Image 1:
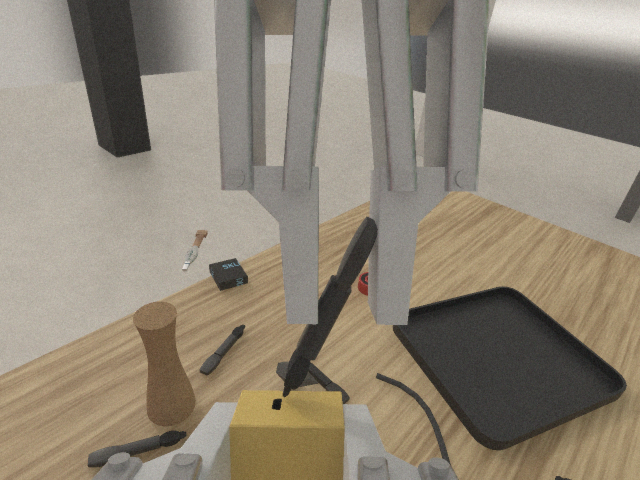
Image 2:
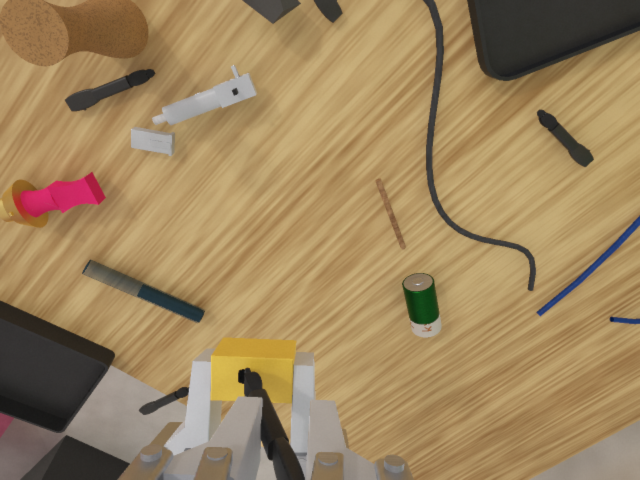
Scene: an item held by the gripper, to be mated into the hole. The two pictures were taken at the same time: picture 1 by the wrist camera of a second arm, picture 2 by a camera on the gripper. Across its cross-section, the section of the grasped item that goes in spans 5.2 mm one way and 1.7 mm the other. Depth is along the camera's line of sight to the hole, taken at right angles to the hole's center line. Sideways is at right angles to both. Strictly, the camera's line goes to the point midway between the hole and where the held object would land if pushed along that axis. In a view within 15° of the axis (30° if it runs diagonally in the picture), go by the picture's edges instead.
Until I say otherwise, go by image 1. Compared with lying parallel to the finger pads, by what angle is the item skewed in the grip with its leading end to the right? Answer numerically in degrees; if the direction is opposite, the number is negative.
-23.9
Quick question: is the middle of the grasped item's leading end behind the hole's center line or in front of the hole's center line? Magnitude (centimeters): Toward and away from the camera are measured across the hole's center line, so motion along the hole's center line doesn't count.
behind, 0.29 cm
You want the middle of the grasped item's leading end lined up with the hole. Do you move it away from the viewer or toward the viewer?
toward
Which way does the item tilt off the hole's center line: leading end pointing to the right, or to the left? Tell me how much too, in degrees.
left, 22.3°
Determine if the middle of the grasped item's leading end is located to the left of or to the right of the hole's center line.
right
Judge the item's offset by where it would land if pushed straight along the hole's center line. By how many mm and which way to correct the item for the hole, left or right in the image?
2.2 mm left
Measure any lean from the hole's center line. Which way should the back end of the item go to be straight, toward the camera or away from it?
Away from the camera, by 12.1°.
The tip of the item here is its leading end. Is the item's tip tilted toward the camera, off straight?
No.
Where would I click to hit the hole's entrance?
(276, 404)
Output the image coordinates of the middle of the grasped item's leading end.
(284, 393)
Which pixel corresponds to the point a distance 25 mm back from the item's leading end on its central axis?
(316, 331)
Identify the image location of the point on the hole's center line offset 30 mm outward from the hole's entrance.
(276, 310)
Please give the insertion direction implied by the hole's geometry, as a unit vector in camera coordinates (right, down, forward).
[-0.01, 0.98, 0.18]
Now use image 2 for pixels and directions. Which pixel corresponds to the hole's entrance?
(241, 376)
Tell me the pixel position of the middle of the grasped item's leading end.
(245, 370)
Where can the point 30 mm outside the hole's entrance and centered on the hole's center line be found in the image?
(223, 418)
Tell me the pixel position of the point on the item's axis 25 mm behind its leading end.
(263, 412)
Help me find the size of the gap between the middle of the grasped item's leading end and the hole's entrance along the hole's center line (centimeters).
0.16 cm
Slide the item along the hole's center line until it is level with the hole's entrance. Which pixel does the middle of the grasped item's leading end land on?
(246, 369)
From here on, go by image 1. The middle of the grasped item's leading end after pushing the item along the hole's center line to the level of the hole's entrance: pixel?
(284, 398)
